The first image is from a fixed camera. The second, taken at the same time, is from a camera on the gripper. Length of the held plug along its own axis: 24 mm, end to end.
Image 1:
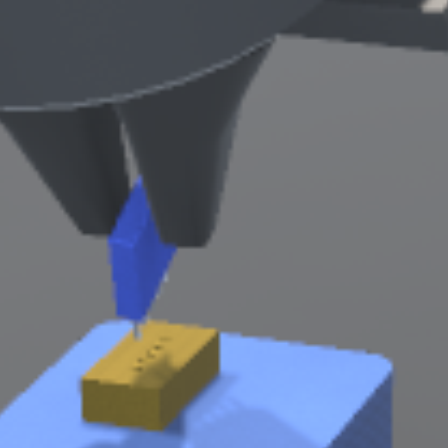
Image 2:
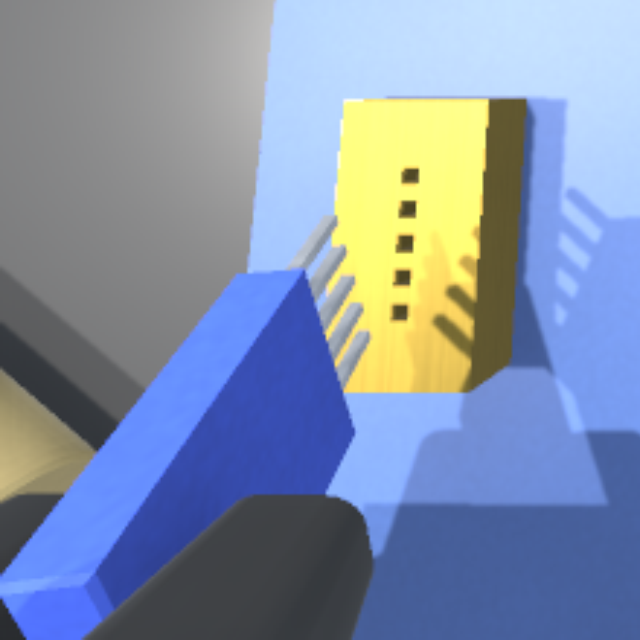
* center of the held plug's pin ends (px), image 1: (151, 308)
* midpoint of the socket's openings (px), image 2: (405, 243)
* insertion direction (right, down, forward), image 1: [0.00, 0.92, 0.39]
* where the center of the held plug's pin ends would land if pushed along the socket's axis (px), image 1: (152, 356)
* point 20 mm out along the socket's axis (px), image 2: (176, 320)

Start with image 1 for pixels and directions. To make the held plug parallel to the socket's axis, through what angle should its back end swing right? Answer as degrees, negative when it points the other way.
3

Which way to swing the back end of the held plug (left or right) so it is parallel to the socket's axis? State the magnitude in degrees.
3° right
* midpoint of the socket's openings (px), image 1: (150, 353)
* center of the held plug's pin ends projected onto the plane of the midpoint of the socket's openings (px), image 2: (412, 255)

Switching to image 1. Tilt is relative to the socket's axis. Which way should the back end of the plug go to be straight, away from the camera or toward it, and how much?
Away from the camera, 32 degrees.

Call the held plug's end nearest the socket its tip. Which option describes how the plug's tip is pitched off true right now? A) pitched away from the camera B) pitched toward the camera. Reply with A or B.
A
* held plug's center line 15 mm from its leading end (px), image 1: (144, 242)

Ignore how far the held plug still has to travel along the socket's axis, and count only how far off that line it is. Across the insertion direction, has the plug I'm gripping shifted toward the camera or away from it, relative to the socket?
It has shifted toward the camera.

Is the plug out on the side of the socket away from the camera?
No
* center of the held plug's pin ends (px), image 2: (348, 278)
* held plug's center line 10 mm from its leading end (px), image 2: (269, 406)

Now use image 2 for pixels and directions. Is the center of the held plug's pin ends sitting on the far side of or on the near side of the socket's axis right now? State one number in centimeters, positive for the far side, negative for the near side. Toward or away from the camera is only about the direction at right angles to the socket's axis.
-0.03
